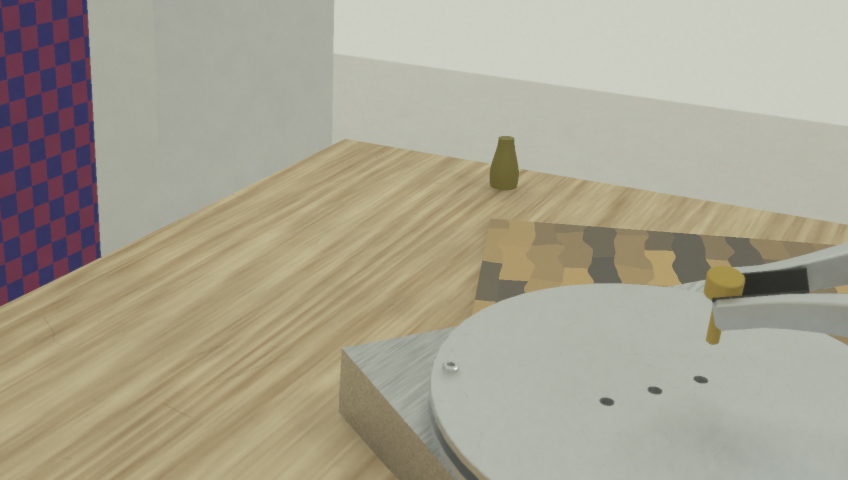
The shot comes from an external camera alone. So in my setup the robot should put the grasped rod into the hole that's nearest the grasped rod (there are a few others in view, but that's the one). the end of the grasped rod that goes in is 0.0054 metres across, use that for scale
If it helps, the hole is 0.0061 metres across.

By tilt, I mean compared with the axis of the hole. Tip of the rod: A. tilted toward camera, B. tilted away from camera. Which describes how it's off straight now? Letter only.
B

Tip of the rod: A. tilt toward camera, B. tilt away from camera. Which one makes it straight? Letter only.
A

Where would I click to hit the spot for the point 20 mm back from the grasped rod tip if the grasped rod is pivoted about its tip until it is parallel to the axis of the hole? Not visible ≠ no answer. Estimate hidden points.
(721, 297)

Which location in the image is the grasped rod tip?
(712, 342)

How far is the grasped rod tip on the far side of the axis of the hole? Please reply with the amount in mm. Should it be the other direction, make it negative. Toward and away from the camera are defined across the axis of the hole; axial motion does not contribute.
0.7

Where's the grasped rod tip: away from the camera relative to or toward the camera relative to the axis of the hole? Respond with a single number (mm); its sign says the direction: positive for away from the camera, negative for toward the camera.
0.7

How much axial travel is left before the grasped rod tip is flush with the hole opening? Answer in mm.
17.6 mm

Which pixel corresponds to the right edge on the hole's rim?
(708, 381)

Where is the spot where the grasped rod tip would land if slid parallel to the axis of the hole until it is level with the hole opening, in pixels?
(704, 379)

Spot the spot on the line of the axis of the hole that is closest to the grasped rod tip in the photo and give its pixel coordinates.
(708, 342)

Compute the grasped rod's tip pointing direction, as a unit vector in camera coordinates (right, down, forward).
[-0.04, 0.83, 0.55]

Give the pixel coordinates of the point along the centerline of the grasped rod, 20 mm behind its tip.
(720, 301)

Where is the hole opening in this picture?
(700, 379)

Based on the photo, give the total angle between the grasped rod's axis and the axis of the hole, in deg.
9°
